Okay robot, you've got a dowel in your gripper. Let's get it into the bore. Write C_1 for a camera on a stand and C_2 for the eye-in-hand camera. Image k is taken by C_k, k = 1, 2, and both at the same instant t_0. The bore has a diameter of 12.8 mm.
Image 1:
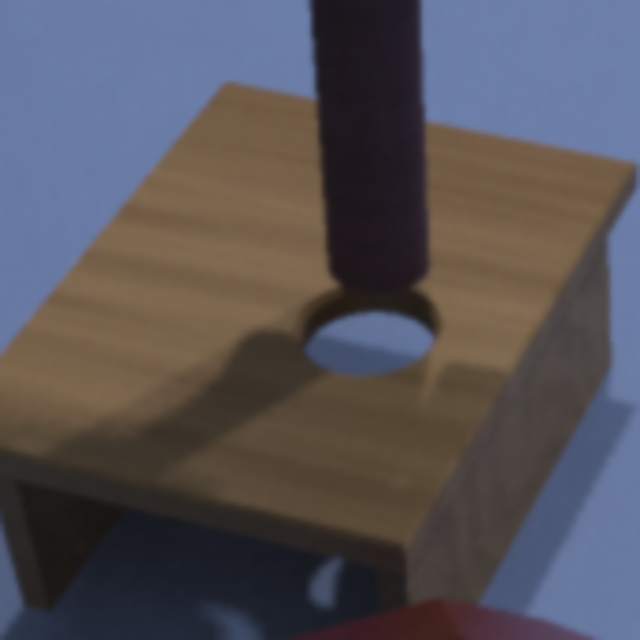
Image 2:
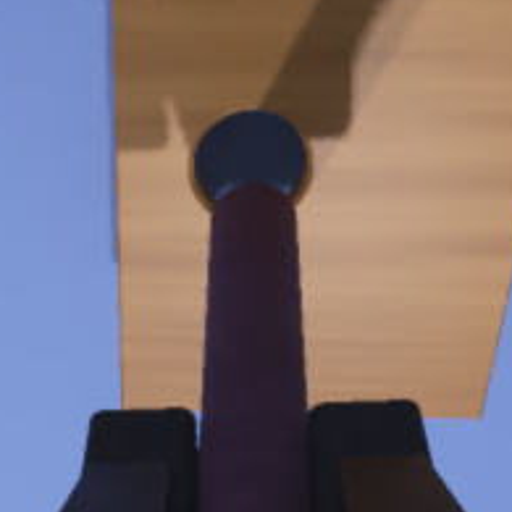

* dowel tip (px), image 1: (379, 265)
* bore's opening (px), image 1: (367, 327)
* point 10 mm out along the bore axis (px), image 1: (357, 239)
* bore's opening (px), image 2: (250, 168)
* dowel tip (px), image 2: (253, 221)
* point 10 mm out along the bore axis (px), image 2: (251, 207)
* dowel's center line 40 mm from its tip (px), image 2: (254, 467)
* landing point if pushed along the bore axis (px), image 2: (252, 207)
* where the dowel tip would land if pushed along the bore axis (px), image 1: (382, 296)
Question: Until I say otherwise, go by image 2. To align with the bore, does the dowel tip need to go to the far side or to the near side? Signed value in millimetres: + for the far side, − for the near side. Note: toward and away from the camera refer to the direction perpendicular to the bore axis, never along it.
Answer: -4.8
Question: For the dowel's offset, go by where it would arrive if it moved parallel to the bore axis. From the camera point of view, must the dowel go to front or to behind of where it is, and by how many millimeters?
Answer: To front, 4.8 mm
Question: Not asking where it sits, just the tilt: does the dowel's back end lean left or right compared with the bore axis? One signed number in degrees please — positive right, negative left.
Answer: -1
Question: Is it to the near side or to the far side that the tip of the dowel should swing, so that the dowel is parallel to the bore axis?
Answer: far side
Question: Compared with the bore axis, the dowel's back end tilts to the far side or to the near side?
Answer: far side
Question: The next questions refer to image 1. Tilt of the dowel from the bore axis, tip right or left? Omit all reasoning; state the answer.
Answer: left
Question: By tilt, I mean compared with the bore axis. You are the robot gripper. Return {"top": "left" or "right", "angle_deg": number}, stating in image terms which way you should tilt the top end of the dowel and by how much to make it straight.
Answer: {"top": "left", "angle_deg": 3}
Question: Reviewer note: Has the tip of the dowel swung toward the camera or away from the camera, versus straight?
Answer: The tip has swung 4° toward the camera.
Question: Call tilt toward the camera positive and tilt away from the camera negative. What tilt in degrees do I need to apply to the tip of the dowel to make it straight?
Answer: -4°
